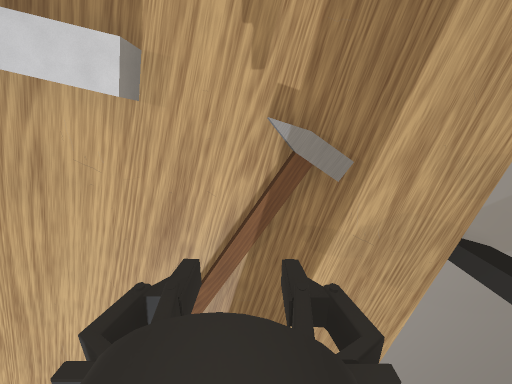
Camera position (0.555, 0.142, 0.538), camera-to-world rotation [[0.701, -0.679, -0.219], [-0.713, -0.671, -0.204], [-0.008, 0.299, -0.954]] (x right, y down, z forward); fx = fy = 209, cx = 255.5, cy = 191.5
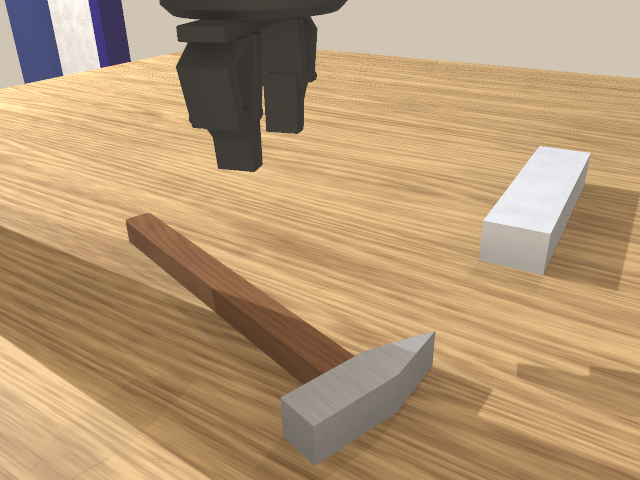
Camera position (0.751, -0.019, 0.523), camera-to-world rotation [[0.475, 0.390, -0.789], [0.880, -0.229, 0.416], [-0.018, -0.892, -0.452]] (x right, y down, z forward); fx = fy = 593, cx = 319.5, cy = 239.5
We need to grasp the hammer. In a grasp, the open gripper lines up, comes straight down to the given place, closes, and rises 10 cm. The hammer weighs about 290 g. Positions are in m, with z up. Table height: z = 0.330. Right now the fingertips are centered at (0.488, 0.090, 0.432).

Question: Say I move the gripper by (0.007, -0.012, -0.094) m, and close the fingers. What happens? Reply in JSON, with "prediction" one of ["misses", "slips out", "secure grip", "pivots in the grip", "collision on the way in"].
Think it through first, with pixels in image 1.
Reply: Open fingertips: (237, 214) and (284, 214)
Their height above the table: 0.007 m
Way in: clear.
The fingers overlap it by 0.009 m from their tips.
Width at the pads: 0.034 m
Once gripped, the pads press on it head-on.
Weight: about 290 g
Center of mass: (300, 166), 0.064 m horizontally from the middle of where it's gripped
The pads can hold that.
Answer: {"prediction": "secure grip"}

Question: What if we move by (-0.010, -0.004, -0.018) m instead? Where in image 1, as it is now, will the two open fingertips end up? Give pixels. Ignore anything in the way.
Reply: (203, 266) and (272, 266)

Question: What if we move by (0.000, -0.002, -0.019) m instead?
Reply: (209, 254) and (279, 254)

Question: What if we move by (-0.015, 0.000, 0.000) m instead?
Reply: (185, 286) and (263, 286)

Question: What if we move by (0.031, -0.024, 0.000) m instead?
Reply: (264, 264) and (345, 265)

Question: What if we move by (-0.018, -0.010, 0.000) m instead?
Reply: (194, 298) and (271, 298)

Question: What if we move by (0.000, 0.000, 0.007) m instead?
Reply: (198, 279) and (283, 279)

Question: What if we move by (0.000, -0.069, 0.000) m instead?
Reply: (278, 331) and (351, 332)

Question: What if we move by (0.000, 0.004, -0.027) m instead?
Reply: (205, 243) and (273, 243)
